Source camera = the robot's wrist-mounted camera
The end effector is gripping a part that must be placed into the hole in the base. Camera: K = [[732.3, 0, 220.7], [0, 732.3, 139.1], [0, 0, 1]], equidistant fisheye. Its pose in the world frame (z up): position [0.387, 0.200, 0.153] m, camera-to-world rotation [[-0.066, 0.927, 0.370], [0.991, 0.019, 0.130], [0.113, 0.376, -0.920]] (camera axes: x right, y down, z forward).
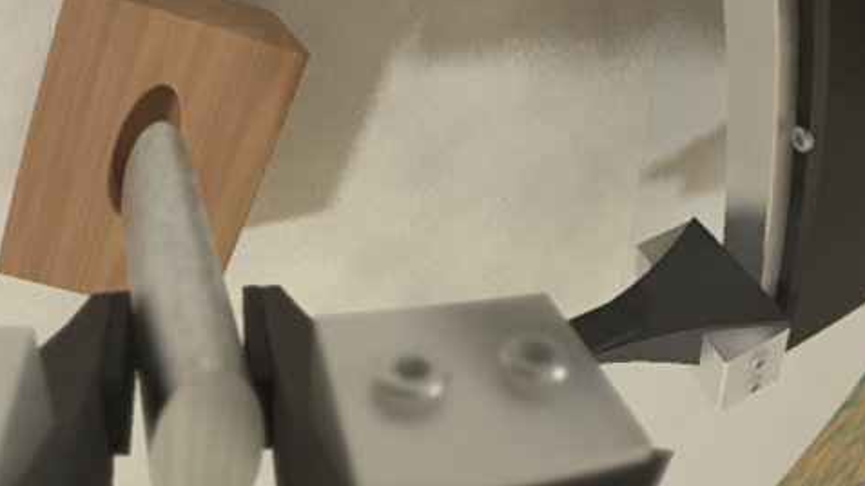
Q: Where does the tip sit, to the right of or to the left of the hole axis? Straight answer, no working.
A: right
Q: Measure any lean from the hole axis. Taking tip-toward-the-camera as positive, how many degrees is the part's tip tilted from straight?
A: 6 degrees
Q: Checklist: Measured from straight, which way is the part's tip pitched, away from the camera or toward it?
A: The tip is pitched 6° toward the camera.
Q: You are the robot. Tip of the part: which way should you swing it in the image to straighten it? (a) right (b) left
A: a
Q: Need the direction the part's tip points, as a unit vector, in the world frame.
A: [-0.10, -0.06, -0.99]
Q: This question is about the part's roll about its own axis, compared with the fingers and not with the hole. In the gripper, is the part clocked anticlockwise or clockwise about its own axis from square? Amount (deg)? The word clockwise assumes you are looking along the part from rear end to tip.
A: clockwise, 6 degrees
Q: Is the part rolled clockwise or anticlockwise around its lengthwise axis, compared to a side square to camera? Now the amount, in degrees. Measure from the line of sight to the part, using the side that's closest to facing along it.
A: clockwise, 9 degrees
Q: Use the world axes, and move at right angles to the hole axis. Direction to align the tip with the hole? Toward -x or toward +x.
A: +x
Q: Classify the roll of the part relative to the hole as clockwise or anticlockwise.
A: anticlockwise
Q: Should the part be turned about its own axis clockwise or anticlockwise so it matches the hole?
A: clockwise
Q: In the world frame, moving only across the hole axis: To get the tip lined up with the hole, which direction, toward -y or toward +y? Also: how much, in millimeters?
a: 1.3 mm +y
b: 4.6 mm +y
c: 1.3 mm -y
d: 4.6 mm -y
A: c
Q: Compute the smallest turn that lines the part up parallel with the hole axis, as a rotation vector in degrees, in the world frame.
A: [3, -5, 0]
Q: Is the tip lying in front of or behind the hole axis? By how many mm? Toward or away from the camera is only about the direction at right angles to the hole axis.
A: in front, 4.1 mm
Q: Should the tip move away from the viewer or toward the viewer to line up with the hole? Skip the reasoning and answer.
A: away
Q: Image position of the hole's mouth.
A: [145, 153]
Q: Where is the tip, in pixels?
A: [159, 205]
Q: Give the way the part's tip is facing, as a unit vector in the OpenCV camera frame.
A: [-0.16, -0.46, 0.87]
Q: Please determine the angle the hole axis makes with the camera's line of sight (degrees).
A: 23 degrees
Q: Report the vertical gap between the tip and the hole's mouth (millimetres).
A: 28.1 mm
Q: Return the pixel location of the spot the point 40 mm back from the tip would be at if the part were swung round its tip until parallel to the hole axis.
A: [176, 400]
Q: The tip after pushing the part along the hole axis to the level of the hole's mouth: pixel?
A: [153, 131]
